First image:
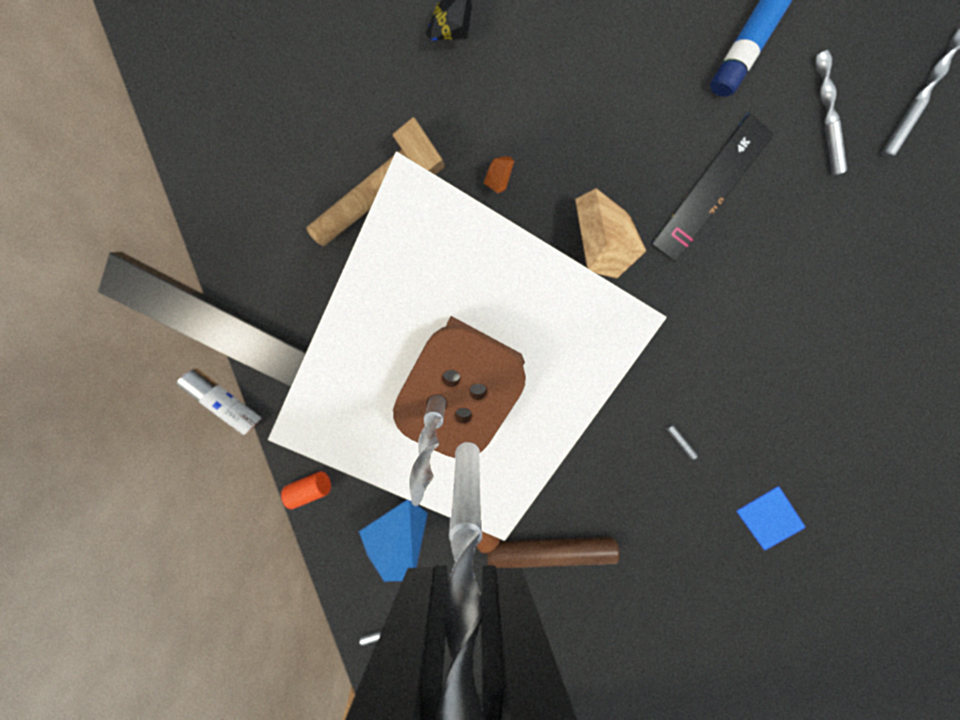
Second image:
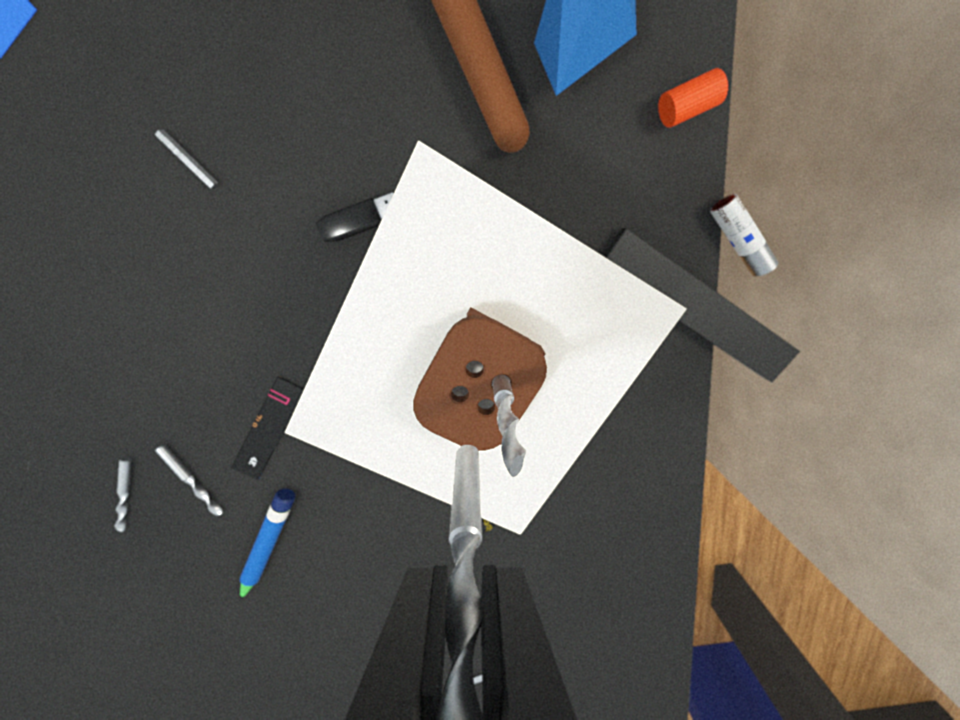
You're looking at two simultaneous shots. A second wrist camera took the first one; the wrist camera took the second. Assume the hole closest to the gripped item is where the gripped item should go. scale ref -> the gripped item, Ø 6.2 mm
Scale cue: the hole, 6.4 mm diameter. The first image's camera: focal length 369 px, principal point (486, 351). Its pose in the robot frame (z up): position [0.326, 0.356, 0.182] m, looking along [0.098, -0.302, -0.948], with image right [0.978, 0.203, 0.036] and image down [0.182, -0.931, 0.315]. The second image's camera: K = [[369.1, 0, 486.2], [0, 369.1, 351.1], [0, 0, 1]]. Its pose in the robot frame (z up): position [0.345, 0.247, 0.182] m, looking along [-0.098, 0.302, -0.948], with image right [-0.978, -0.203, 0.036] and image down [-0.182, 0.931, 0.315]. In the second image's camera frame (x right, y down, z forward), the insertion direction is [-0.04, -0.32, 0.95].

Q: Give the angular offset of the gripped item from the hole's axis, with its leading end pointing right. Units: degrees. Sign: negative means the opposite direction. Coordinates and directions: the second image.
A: 0
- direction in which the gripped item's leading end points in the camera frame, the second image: [-0.04, -0.32, 0.95]
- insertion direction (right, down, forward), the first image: [-0.04, -0.32, 0.95]
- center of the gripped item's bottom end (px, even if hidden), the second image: (467, 453)
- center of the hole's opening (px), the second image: (459, 394)
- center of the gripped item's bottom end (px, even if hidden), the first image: (467, 451)
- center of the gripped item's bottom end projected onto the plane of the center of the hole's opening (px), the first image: (469, 392)
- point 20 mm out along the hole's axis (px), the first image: (478, 420)
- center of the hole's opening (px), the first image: (477, 392)
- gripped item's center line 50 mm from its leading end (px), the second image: (462, 673)
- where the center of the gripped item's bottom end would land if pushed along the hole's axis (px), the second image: (468, 394)
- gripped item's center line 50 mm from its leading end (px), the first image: (462, 670)
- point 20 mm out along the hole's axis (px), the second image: (457, 423)
